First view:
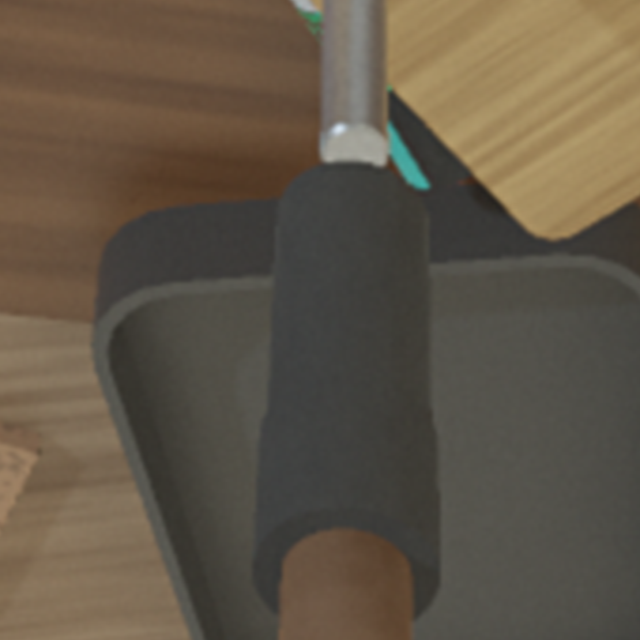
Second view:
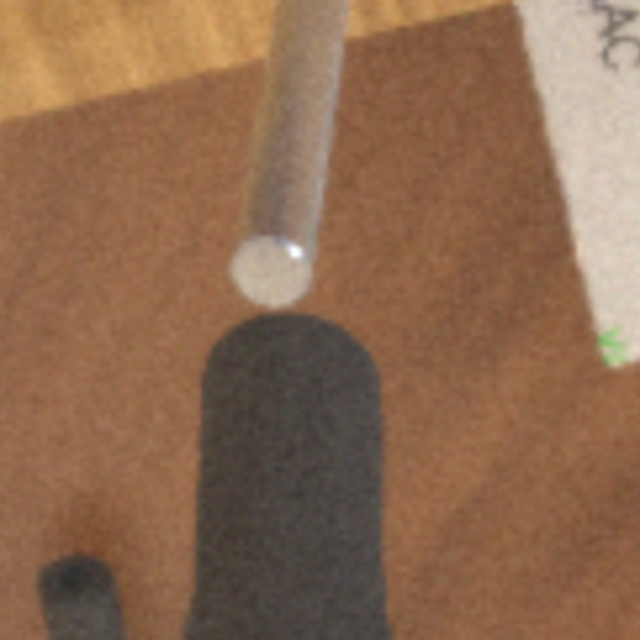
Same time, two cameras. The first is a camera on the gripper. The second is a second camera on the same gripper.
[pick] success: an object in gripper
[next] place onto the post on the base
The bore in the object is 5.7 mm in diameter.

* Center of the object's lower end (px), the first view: (353, 223)
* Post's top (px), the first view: (354, 154)
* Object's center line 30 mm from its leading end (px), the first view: (347, 513)
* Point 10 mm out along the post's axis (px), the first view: (354, 246)
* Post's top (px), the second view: (270, 275)
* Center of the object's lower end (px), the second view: (292, 385)
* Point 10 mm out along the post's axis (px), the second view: (256, 369)
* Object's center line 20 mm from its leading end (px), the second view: (288, 602)
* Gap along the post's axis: 10 mm
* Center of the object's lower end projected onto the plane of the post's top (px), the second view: (305, 289)
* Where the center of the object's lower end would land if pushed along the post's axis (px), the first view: (353, 128)

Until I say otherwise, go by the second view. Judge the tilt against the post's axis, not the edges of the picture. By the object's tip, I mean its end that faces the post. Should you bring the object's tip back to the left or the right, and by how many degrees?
The right, 4.5°

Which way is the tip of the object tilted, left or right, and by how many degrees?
Left, 4.5 degrees

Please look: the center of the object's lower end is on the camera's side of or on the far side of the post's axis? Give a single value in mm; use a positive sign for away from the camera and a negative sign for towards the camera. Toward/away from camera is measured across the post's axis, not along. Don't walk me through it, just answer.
0

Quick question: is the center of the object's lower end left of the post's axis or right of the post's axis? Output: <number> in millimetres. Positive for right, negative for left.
2
